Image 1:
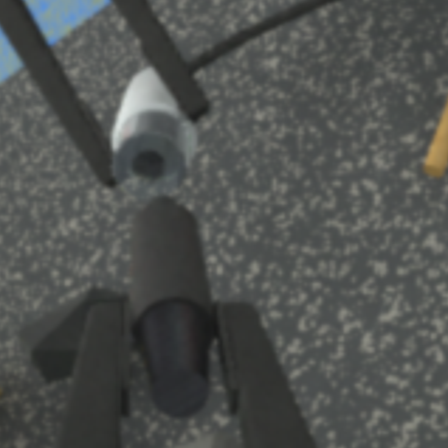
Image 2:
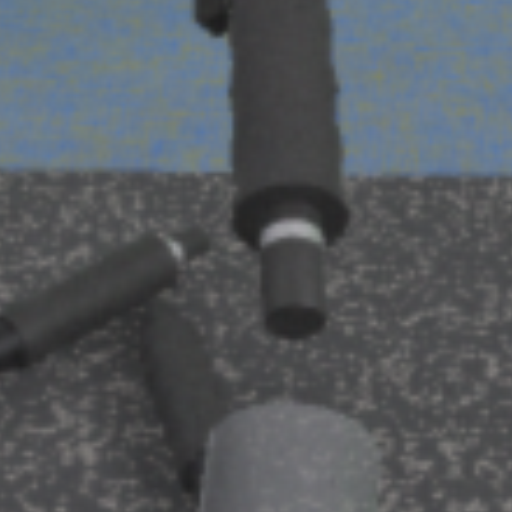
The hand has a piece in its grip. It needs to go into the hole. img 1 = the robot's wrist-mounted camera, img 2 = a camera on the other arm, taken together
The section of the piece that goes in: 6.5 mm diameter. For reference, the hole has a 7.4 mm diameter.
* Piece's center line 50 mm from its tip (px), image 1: (173, 319)
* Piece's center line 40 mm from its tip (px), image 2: (281, 39)

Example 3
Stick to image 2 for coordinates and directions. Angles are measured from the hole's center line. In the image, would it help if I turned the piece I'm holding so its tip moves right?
No

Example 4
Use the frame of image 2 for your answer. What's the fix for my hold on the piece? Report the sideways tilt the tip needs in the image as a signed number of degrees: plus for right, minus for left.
-7°

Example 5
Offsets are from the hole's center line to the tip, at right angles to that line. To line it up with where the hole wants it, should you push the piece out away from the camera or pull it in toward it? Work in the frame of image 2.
Pull in

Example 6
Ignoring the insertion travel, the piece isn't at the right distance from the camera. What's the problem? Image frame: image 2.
It's too far from the camera.

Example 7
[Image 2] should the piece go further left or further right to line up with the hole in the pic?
further right

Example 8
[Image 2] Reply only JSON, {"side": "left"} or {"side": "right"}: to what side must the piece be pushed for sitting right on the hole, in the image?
{"side": "right"}
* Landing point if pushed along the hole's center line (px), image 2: (278, 469)
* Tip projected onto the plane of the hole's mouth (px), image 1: (167, 177)
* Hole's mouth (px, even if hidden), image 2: (294, 447)
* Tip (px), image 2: (295, 322)
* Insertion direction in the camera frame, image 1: [0.11, -0.24, 0.96]
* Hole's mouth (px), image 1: (149, 166)
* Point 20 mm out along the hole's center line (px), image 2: (312, 275)
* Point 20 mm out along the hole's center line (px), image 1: (141, 204)

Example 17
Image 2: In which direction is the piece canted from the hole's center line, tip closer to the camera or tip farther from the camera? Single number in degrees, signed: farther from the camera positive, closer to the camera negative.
0
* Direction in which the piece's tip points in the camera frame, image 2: [0.02, 0.75, -0.67]
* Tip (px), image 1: (162, 210)

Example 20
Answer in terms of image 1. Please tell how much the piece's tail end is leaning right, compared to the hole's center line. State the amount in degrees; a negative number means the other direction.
4

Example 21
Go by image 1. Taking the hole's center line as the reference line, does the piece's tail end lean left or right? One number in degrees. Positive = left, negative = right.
-4

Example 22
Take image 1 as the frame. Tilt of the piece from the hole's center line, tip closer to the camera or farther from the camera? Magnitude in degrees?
Farther, 6°

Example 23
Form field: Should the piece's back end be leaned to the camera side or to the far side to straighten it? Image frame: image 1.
The back end should be leaned 6° to the far side.

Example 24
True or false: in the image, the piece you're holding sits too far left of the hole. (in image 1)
False

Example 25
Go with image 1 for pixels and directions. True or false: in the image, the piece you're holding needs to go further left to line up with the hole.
True
